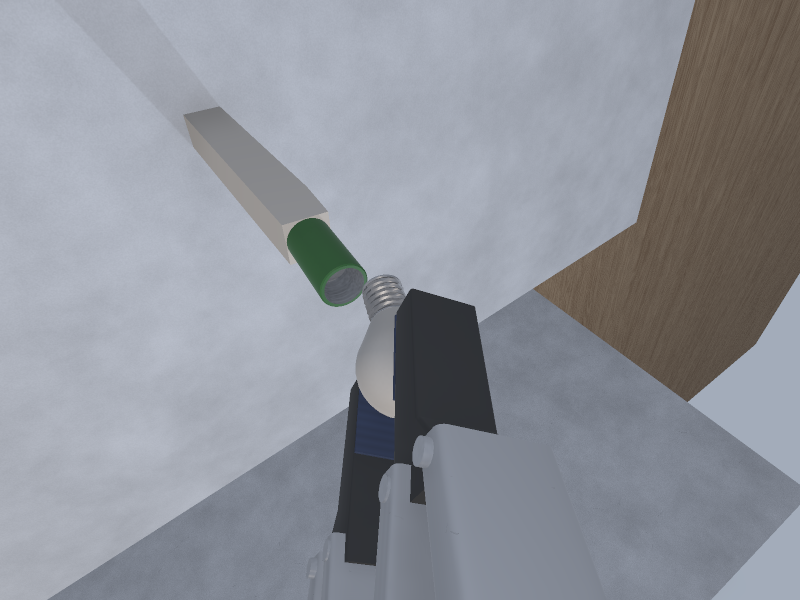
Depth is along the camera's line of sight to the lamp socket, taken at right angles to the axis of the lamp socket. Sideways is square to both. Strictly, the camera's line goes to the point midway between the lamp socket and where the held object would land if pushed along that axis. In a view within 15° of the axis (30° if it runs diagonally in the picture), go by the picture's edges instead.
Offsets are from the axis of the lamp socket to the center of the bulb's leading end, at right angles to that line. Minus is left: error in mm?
8 mm
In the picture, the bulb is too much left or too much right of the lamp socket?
Too much right
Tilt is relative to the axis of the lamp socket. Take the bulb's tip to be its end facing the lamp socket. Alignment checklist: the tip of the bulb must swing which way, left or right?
left
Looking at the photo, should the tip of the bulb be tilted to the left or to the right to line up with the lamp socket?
To the left.
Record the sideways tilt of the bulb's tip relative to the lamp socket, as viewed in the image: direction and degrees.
Right, 17.4°
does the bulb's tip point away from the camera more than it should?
no
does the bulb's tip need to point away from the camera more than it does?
yes
